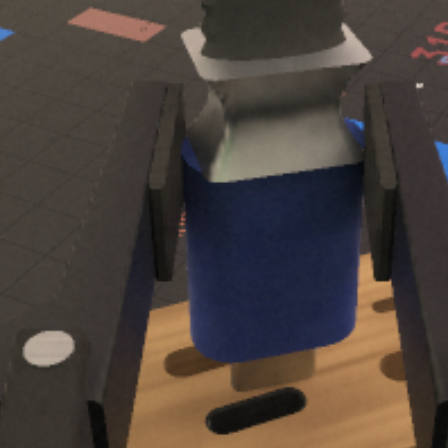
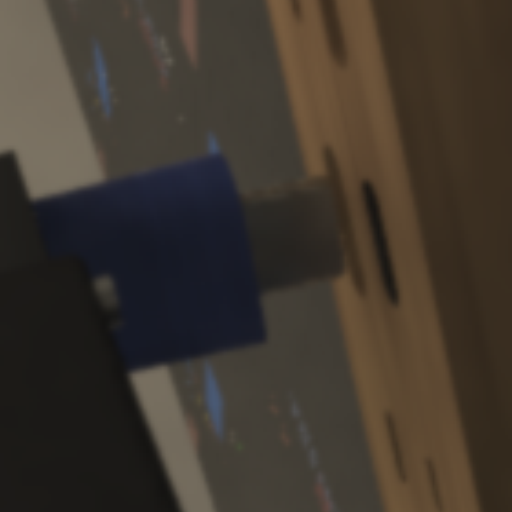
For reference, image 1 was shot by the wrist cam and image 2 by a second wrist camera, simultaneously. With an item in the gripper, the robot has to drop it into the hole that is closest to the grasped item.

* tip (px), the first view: [273, 379]
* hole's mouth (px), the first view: [256, 410]
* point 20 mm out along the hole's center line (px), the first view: [254, 319]
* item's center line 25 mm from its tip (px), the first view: [273, 256]
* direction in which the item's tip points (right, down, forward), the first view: [-0.01, 0.87, 0.49]
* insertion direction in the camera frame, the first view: [0.00, 0.85, 0.52]
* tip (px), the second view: [336, 225]
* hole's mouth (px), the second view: [380, 243]
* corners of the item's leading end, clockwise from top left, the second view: [324, 174], [330, 179], [347, 275], [341, 269]
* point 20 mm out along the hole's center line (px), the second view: [222, 284]
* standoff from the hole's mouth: 4.5 mm
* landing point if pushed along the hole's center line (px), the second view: [371, 215]
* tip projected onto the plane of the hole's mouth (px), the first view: [273, 399]

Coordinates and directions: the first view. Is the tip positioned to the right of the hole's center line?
yes

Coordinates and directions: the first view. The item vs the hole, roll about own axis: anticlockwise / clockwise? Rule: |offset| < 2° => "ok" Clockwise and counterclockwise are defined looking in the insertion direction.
clockwise

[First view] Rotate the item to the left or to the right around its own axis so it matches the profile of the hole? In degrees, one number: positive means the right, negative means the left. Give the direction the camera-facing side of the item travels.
6

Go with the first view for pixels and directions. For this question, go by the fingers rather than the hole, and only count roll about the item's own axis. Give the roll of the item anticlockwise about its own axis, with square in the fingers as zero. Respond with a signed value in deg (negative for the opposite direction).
16

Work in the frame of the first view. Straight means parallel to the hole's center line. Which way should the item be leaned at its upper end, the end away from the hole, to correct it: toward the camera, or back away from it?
Toward the camera

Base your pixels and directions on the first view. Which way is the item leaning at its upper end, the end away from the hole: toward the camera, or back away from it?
Back away from it

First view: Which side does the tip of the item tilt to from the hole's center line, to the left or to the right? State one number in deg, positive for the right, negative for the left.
0

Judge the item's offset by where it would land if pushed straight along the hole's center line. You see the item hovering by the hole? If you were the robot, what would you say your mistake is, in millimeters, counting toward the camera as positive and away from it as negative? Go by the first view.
-2.4 mm

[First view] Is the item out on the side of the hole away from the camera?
Yes
